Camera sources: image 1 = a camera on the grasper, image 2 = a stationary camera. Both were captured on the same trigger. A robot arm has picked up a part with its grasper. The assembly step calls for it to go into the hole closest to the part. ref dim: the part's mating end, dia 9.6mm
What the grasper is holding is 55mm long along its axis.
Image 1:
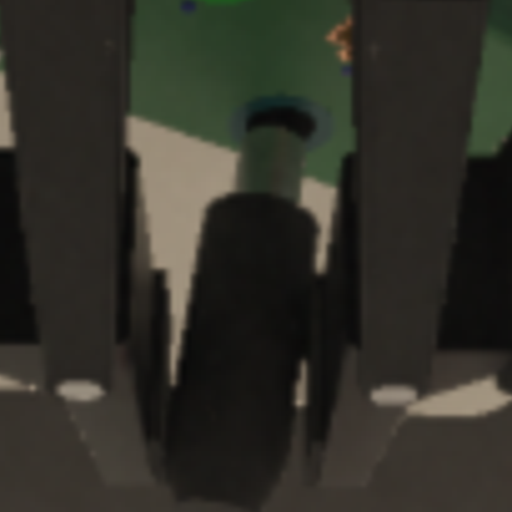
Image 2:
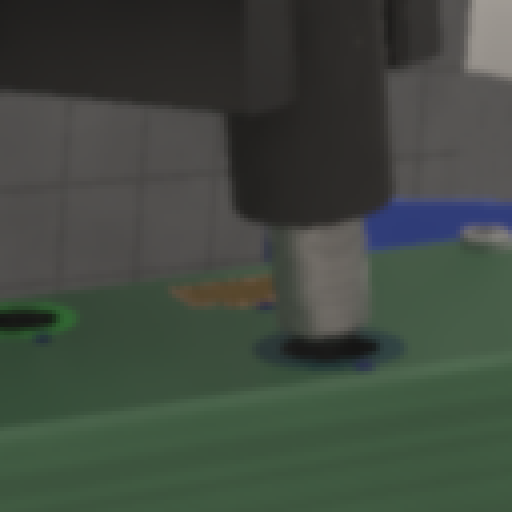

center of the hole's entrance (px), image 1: (281, 126)
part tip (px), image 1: (275, 138)
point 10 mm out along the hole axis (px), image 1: (281, 186)
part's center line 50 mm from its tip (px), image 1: (221, 473)
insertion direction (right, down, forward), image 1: [0.01, -0.93, 0.37]
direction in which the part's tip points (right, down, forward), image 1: [0.14, -0.92, 0.35]
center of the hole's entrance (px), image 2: (329, 347)
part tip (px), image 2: (324, 330)
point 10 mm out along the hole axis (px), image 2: (328, 250)
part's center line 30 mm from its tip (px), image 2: (300, 41)
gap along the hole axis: 2.0 mm
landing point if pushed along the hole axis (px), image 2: (325, 349)
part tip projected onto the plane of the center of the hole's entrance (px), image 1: (275, 126)

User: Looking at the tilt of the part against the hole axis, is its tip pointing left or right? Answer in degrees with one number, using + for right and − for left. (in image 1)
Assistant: +8

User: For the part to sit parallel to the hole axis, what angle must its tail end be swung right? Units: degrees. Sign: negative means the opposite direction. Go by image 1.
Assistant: +8

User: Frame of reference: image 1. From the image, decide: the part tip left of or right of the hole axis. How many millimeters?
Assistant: left, 0.9 mm
